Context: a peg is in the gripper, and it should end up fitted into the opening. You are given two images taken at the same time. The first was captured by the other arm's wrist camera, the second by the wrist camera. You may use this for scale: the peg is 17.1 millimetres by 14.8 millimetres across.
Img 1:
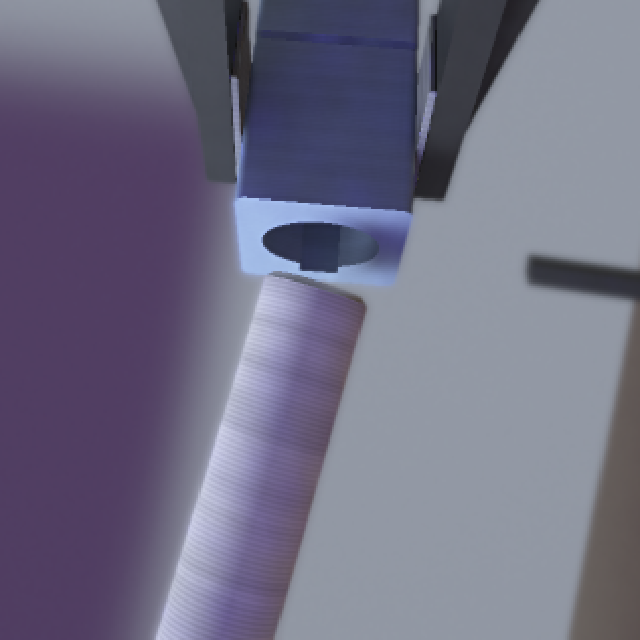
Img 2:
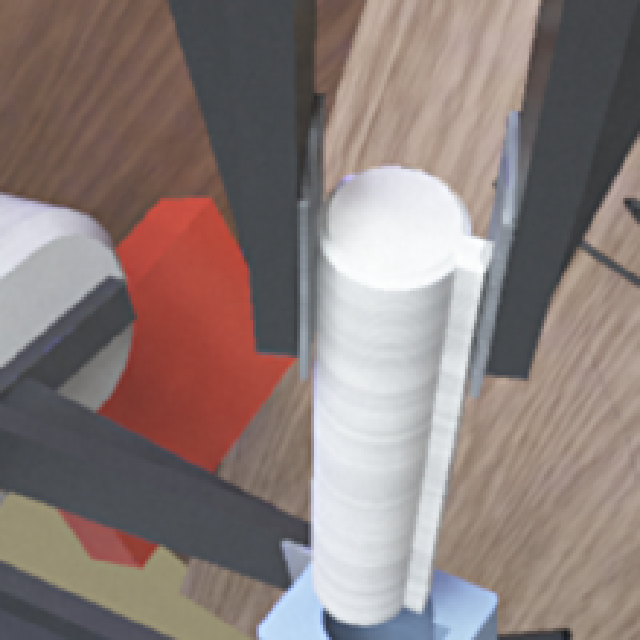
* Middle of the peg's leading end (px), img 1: (317, 285)
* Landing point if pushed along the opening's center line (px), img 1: (321, 240)
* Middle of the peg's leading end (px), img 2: (362, 579)
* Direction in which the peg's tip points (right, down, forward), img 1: [0.29, -0.94, 0.20]
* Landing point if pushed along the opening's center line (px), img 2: (366, 609)
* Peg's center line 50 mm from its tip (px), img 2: (377, 410)
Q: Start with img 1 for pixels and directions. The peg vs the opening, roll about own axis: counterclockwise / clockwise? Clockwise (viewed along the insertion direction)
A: Counterclockwise
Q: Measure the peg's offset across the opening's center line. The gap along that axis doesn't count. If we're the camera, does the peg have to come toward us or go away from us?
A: away from us
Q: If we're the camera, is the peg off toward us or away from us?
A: toward us
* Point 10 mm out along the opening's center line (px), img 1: (315, 312)
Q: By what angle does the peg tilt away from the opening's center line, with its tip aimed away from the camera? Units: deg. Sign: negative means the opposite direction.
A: -15
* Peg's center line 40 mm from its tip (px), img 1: (231, 581)
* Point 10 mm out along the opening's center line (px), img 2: (373, 570)
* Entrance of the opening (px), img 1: (320, 245)
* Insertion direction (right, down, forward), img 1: [0.09, -0.88, 0.46]
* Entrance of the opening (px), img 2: (377, 615)
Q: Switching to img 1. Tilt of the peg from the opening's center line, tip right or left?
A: Right
